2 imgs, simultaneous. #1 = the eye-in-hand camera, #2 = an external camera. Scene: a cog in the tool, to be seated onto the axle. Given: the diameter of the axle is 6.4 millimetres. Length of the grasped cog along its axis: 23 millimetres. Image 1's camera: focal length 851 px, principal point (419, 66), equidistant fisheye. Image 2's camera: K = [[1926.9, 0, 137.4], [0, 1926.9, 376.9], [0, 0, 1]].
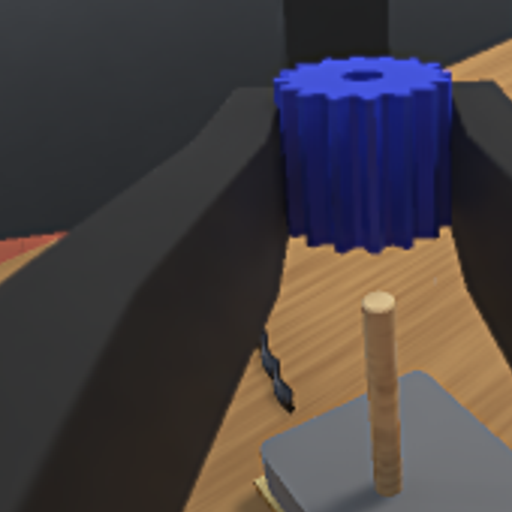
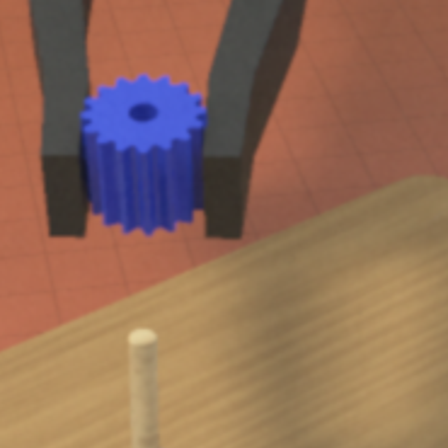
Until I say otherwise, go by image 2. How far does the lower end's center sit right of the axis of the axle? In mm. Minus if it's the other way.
2
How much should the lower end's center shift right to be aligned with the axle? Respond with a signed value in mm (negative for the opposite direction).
-2
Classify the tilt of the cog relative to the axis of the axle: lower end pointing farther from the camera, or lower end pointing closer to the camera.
farther
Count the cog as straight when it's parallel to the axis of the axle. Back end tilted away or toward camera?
toward
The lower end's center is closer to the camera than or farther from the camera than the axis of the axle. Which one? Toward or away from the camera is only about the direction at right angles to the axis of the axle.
farther
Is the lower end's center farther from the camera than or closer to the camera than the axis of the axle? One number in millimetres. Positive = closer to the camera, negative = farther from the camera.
-14
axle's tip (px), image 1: (378, 300)
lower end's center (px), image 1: (367, 218)
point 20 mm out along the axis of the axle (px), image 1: (374, 213)
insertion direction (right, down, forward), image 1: [0.01, 0.91, 0.40]
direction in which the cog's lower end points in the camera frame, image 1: [0.02, 0.97, 0.23]
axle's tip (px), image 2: (142, 335)
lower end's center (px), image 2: (148, 195)
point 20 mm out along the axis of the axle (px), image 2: (140, 259)
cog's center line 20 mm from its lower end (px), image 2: (144, 124)
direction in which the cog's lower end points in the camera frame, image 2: [0.05, 0.70, 0.71]
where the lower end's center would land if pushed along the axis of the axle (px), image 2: (151, 302)
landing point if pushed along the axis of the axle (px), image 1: (375, 348)
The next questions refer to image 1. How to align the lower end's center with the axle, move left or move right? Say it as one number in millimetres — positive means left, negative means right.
-1
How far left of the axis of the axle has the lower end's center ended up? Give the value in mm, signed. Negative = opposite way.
1
